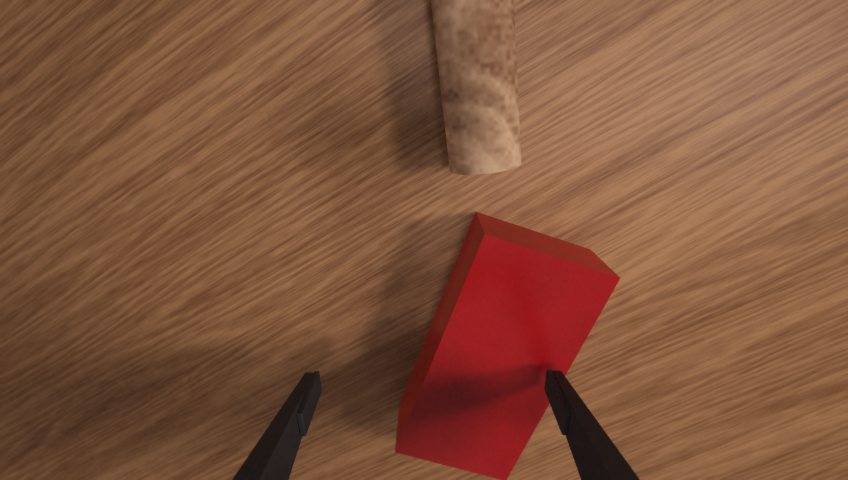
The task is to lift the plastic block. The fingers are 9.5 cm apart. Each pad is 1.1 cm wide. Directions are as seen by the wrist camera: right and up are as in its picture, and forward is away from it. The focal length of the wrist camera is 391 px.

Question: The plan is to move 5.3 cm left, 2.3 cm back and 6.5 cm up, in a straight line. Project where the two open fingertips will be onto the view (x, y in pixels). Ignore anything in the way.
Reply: (159, 227) and (418, 223)

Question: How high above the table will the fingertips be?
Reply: 3.6 cm

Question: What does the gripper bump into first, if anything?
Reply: Nothing

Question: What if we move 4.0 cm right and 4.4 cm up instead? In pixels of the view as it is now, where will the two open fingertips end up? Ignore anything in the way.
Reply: (415, 277) and (640, 274)

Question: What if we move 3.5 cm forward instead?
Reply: (338, 356) and (523, 354)

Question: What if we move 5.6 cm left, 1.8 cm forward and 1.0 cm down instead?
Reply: (211, 388) and (412, 387)

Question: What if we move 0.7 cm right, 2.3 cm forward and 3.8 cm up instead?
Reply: (347, 285) and (544, 283)

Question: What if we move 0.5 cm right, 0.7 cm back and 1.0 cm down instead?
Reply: (328, 410) and (562, 409)

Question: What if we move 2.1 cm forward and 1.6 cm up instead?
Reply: (332, 331) and (531, 329)
